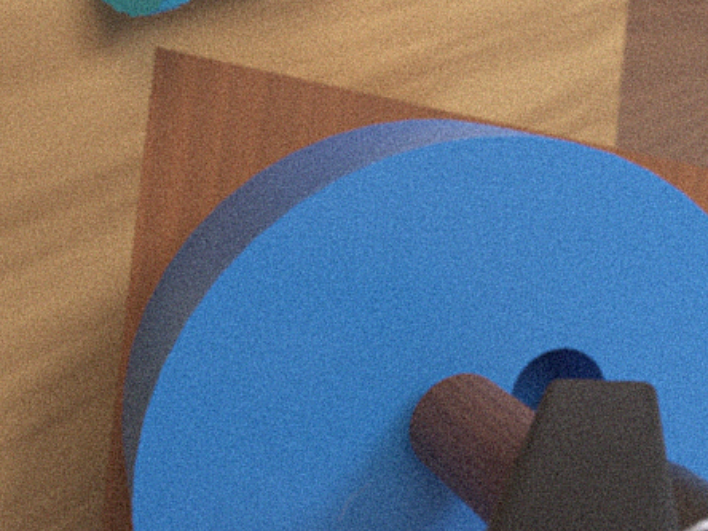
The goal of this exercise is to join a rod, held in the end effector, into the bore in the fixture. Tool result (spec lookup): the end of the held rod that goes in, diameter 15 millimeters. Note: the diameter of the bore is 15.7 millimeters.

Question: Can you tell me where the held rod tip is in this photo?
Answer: [459, 423]

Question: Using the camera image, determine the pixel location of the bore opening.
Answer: [559, 398]

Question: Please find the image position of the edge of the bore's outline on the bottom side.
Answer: [560, 446]

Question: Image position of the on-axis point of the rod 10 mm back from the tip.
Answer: [491, 449]

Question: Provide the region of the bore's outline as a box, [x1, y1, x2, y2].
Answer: [510, 347, 606, 447]

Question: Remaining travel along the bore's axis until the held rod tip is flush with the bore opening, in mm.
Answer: 1.2 mm

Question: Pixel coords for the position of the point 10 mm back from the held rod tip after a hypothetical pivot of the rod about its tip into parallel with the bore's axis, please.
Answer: [482, 446]

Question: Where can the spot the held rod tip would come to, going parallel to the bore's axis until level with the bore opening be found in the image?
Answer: [456, 420]

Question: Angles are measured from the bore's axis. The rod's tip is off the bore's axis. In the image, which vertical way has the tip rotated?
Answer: Up

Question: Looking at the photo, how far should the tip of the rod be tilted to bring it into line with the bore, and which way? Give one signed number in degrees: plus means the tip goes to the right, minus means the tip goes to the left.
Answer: 6.9°

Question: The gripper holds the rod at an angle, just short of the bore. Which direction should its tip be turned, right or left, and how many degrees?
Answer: Right, 6.9 degrees

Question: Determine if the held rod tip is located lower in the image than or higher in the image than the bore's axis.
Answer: lower

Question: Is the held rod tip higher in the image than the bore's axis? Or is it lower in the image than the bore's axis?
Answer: lower

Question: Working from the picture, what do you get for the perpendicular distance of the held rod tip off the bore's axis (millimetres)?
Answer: 16.0
